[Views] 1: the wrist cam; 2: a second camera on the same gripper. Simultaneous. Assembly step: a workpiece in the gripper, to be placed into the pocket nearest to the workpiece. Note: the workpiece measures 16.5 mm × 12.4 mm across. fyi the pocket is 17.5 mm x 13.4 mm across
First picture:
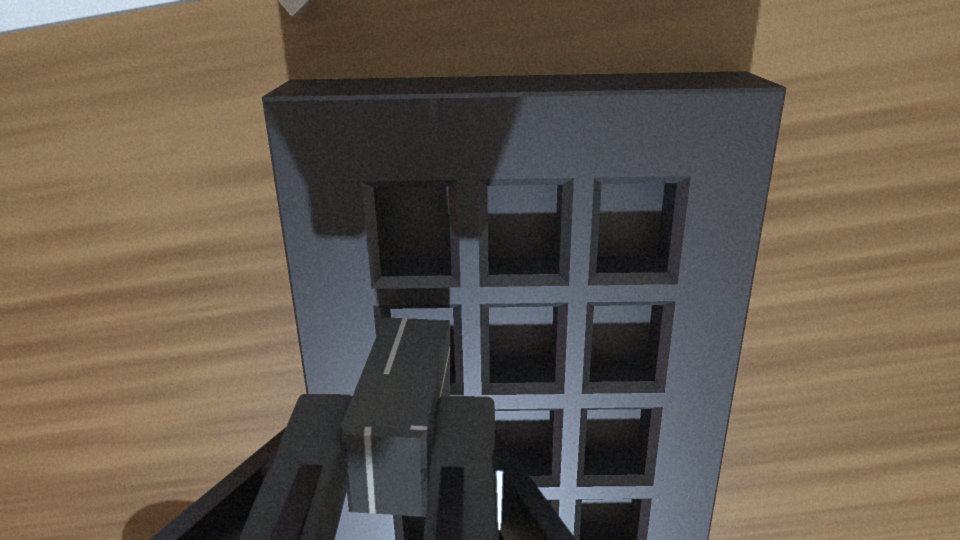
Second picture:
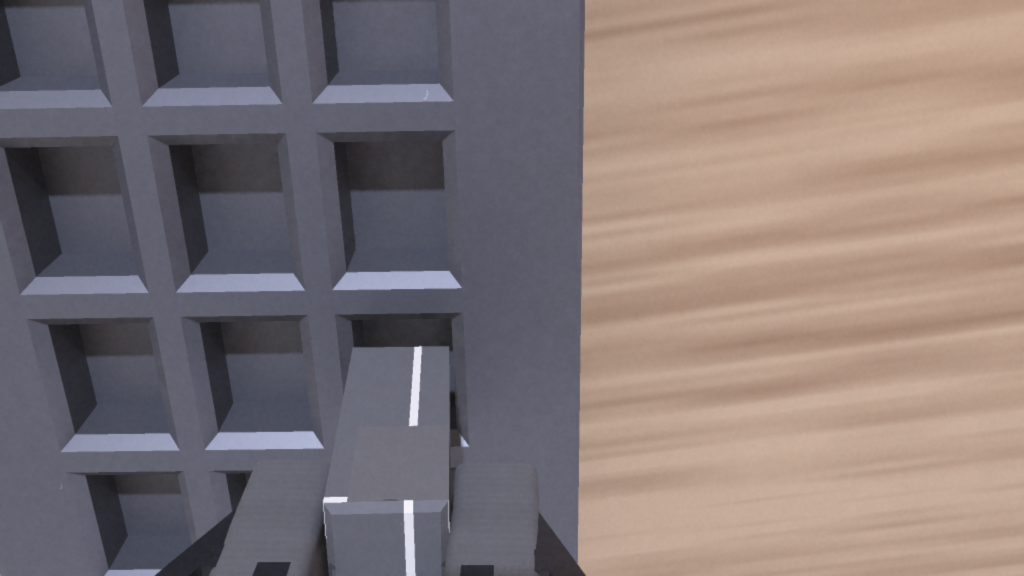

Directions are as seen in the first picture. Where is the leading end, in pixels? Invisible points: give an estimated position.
[418, 354]
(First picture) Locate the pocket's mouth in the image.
[420, 351]
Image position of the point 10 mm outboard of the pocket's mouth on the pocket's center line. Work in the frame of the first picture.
[415, 380]
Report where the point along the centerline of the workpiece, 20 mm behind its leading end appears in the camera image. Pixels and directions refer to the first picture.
[400, 418]
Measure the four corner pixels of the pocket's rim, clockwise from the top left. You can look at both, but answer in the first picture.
[382, 313], [452, 312], [455, 388], [389, 389]
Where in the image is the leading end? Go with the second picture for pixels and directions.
[403, 398]
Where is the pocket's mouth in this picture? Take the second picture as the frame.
[404, 382]
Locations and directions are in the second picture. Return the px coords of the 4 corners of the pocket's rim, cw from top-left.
[349, 325], [450, 324], [456, 436], [360, 437]
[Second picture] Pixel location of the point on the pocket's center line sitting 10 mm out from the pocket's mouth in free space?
[395, 423]
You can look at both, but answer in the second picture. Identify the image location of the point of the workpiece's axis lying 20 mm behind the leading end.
[395, 489]
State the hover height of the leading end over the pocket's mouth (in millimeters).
2
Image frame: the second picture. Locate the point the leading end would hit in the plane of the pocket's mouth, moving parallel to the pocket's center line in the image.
[405, 389]
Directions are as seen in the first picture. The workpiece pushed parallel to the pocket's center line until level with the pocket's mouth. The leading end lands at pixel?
[419, 347]
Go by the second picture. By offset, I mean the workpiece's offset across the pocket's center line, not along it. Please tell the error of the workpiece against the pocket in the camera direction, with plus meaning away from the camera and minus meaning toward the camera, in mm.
+1 mm
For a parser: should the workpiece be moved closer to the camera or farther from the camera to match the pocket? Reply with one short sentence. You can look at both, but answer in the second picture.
It should be moved closer to the camera.
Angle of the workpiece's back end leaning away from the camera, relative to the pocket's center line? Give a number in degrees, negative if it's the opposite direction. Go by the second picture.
-1
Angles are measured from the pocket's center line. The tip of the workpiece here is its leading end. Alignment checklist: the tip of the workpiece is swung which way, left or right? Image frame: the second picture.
left
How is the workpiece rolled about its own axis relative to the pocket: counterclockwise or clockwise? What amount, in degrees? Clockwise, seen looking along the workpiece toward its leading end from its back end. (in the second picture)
2 degrees clockwise
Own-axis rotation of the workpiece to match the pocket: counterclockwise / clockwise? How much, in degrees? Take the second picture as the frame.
2 degrees counterclockwise
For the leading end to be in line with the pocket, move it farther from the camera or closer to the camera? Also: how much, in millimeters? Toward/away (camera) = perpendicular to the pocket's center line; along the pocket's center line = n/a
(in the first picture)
1 mm farther
